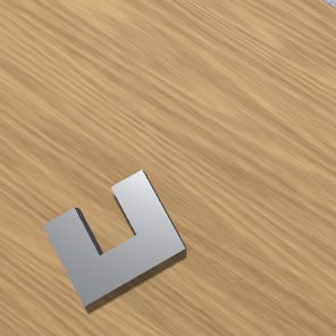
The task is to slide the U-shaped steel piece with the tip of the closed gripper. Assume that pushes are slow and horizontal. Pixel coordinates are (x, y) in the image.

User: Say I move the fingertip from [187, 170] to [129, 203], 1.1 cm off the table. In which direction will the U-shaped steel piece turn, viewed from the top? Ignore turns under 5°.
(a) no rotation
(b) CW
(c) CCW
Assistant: c
